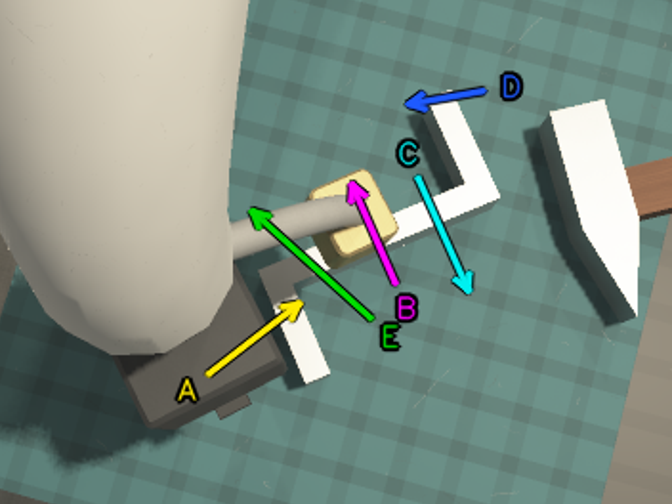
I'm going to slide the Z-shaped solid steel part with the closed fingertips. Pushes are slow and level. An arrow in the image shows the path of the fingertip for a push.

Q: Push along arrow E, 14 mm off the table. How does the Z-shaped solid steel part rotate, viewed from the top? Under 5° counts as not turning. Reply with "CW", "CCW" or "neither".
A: CW
